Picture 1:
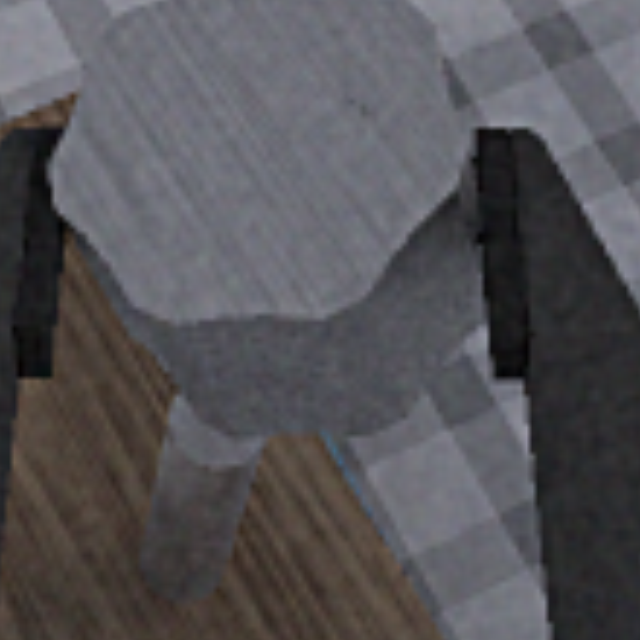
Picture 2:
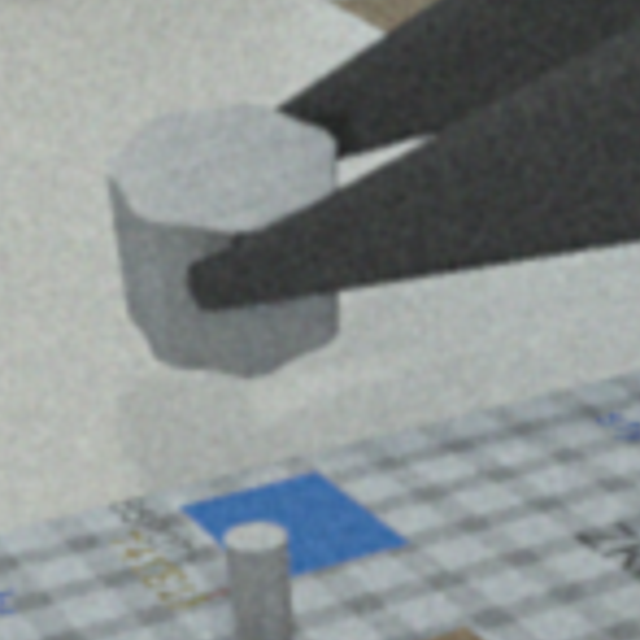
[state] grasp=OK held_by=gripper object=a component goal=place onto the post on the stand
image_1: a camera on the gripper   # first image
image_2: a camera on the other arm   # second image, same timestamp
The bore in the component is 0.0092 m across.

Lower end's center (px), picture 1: (307, 267)
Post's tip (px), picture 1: (219, 420)
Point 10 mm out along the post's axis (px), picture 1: (230, 376)
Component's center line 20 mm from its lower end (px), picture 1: (261, 150)
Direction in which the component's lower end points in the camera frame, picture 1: [0.18, 0.52, 0.84]
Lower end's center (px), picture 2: (238, 311)
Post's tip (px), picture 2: (255, 536)
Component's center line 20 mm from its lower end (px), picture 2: (225, 181)
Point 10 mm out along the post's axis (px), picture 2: (250, 473)
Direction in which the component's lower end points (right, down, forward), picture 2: [-0.01, 0.65, 0.76]
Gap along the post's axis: 32.2 mm
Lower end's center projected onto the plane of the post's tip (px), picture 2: (256, 525)
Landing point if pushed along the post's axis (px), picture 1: (261, 420)
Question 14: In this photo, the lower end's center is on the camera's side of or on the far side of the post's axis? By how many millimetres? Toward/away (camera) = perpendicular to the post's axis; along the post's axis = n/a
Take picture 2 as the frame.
Far side, 3.8 mm
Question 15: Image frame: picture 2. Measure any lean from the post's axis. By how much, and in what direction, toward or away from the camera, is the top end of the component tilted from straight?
17° toward the camera
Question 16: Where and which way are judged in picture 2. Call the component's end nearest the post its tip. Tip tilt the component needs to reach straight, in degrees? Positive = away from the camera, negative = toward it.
-17°
